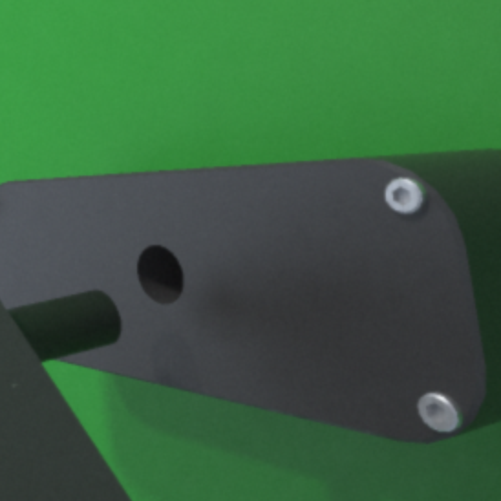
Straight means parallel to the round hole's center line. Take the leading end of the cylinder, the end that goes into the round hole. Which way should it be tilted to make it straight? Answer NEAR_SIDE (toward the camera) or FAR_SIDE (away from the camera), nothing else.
FAR_SIDE

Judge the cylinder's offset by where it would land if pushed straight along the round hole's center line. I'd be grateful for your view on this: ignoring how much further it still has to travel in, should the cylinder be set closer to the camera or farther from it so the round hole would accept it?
closer

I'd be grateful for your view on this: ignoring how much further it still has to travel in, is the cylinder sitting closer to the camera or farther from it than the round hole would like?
farther

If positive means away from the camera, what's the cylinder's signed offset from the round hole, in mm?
+2.3 mm

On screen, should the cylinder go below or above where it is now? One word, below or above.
above

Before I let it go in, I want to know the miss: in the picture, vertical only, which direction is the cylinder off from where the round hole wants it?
Down

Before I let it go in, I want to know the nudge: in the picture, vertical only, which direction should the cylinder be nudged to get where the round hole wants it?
Up

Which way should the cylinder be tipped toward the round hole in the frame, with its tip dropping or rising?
dropping

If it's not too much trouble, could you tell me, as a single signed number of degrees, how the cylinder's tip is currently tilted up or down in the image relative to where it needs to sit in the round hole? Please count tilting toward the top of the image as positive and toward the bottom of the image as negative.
+3°

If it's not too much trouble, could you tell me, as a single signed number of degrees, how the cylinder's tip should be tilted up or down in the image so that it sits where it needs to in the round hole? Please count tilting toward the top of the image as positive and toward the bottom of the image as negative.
-3°
